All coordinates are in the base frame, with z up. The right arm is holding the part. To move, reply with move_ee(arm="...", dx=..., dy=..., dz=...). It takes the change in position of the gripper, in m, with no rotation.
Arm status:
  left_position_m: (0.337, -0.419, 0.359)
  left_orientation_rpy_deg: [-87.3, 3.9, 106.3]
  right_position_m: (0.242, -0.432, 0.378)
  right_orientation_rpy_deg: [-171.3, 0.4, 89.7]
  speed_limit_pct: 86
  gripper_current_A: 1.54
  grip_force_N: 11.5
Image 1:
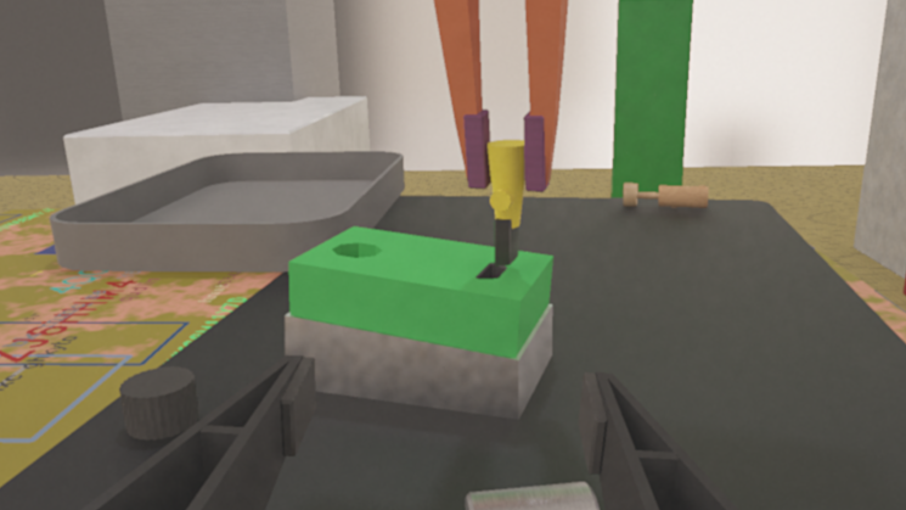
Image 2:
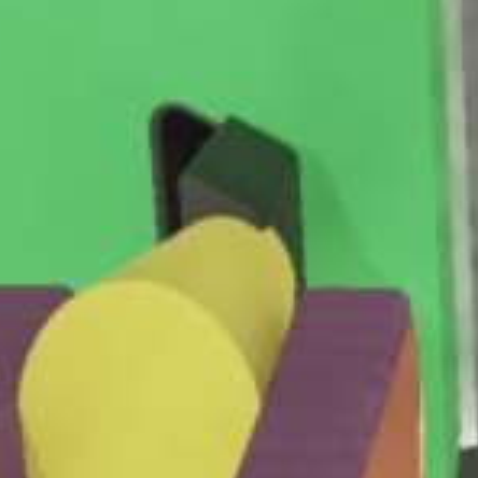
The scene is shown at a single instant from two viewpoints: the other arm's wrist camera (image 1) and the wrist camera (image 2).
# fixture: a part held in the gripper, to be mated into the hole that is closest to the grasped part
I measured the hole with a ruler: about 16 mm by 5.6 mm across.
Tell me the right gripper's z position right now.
0.378

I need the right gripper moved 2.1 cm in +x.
move_ee(arm="right", dx=0.021, dy=0.000, dz=0.000)
